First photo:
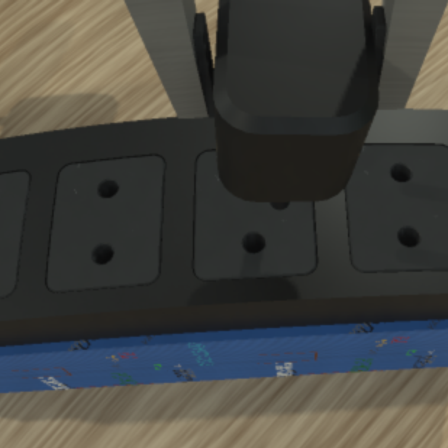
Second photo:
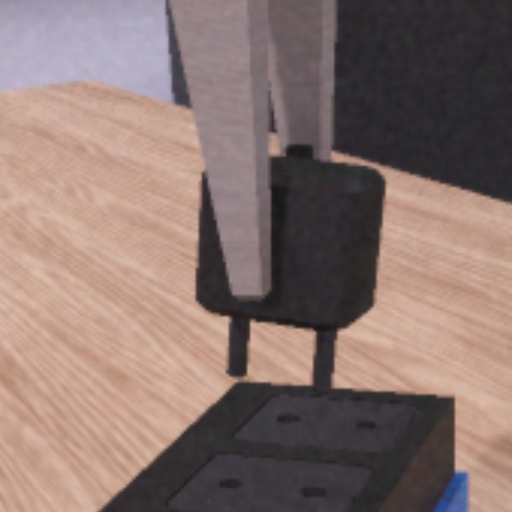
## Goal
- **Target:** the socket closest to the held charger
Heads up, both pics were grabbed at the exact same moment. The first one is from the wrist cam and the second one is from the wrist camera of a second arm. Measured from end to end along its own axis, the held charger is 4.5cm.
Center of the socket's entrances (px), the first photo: (253, 208)
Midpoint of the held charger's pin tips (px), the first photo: (278, 163)
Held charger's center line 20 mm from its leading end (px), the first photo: (285, 117)
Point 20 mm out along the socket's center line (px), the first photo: (249, 166)
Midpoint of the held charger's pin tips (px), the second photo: (278, 382)
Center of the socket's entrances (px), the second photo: (271, 486)
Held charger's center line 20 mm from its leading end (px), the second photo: (285, 290)
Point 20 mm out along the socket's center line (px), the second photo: (266, 398)
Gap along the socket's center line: 21 mm
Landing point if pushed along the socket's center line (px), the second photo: (283, 474)
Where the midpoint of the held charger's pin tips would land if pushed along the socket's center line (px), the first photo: (280, 208)
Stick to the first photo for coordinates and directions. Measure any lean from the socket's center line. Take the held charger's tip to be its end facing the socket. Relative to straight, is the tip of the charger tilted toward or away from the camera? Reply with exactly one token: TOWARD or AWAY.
AWAY
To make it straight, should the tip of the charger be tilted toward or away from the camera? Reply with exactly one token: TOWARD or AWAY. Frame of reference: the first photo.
TOWARD
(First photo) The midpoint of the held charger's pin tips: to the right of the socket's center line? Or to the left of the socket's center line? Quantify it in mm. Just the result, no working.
Right, 7 mm
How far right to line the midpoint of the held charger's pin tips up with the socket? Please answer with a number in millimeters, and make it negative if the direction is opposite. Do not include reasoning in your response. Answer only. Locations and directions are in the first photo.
-7
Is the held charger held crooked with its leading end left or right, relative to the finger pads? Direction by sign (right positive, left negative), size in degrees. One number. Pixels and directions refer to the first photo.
-6
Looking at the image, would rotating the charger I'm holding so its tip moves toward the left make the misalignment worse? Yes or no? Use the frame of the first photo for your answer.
Yes
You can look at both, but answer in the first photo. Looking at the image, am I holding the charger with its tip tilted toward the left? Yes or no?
Yes
